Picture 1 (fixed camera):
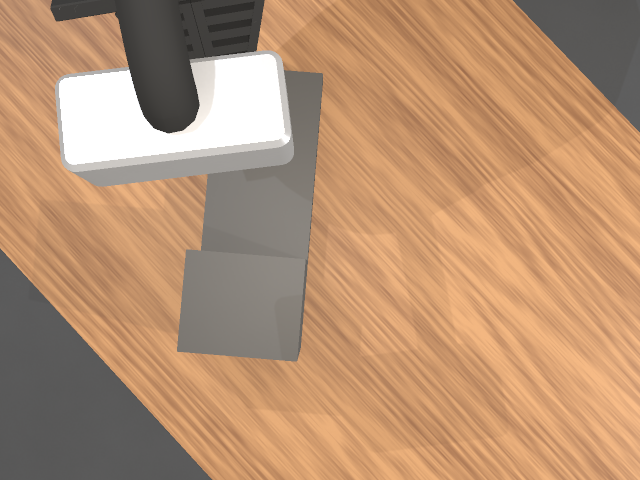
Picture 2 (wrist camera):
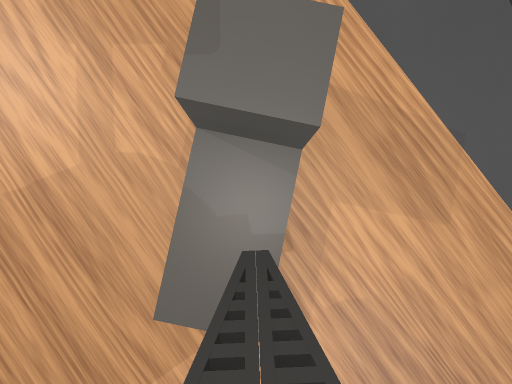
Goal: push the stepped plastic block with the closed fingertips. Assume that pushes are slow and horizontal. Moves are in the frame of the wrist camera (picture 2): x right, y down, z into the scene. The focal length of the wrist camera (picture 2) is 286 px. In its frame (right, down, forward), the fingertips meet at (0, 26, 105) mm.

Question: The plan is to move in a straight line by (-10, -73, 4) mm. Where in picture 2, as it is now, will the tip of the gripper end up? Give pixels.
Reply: (229, 68)

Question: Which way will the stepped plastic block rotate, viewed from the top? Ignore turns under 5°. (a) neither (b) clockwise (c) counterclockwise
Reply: a

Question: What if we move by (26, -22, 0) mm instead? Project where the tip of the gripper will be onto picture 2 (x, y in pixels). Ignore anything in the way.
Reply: (325, 202)

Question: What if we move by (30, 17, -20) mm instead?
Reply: (358, 334)

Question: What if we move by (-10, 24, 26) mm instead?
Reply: (234, 300)
